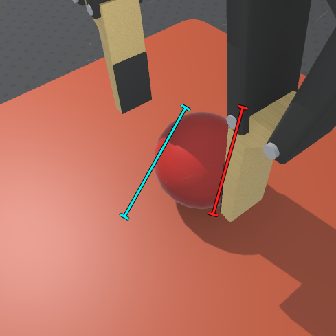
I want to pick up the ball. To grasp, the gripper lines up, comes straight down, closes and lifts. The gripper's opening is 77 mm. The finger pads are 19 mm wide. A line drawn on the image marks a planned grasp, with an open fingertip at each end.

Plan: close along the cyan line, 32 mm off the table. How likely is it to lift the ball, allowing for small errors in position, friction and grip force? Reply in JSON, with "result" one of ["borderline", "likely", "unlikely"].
{"result": "unlikely"}
